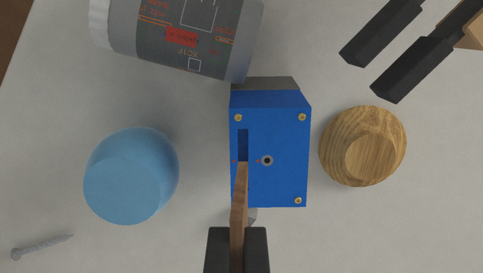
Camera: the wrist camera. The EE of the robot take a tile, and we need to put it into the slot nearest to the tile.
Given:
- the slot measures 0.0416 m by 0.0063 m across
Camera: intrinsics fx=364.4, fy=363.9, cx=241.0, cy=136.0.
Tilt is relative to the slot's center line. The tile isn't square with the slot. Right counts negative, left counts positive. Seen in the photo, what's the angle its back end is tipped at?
3°

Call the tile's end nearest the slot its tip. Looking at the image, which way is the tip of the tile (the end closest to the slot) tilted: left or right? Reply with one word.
right

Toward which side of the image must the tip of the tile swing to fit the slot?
Left

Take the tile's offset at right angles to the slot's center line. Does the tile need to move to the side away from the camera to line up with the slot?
No

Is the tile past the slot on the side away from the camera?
Yes
